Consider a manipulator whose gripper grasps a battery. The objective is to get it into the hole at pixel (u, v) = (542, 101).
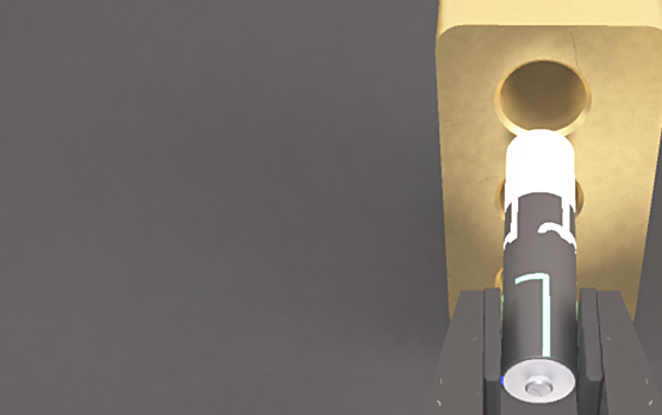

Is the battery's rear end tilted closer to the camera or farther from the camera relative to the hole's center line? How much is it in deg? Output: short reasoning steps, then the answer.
If it were straight, the battery would be seen about 39° from end-on
It's seen about 42° from end-on
Its rear end leans 42 - 39 = 3° farther from the camera, so its leading end points closer to the camera
Final answer: 3° farther
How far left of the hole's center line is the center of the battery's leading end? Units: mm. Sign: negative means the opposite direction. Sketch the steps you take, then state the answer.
Leading end at (540, 154), hole at (542, 101)
Gap along the axis ≈ 2.2 mm
Pushed straight in, it lands at (539, 145)
Its miss has a component of 4.1 px left
Scale that way ≈ 6.46 px/mm
Offset = 4.1 / 6.46 = 0.6 mm
Final answer: +0.6
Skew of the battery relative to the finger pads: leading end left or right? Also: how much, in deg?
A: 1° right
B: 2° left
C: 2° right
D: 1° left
C
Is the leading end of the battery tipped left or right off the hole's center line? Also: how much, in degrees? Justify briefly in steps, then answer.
Leading end at (540, 154)
30 mm back along its center line: (539, 300)
If it were straight, that would be at (543, 292)
The difference has a component of 4.1 px left
At about 7.2 px/mm, that's 4.1 / 7.2 = 0.6 mm
Its rear end leans asin(0.6 / 30) = 1° that way, so its leading end points right
Final answer: 1° right
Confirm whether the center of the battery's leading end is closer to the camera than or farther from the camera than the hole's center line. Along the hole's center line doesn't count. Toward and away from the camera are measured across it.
farther
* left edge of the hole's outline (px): (499, 102)
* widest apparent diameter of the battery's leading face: 64 px
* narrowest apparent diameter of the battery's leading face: 48 px
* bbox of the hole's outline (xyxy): [499, 64, 586, 136]
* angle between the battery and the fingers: 5°
